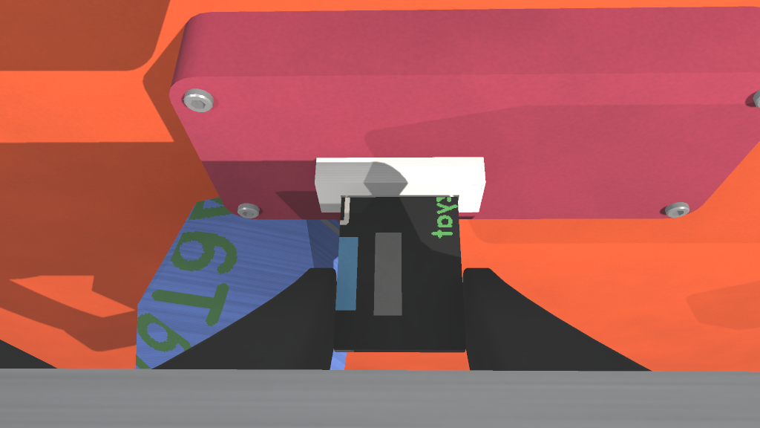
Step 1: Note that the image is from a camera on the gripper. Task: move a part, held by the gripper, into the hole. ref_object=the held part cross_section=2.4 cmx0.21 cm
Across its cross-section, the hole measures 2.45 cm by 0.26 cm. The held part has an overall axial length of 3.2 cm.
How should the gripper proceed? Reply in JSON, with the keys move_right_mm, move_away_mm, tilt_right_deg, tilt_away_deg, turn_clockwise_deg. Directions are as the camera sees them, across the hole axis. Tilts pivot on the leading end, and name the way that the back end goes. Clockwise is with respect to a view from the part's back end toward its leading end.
{"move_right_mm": 0.1, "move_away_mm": -0.1, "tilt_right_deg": 0, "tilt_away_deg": 0, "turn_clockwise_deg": 0}
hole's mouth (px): (399, 198)
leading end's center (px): (399, 199)
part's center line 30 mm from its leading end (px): (399, 340)
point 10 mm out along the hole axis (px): (399, 241)
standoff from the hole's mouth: 0.2 mm
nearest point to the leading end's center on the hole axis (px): (399, 198)
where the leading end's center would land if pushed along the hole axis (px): (399, 198)
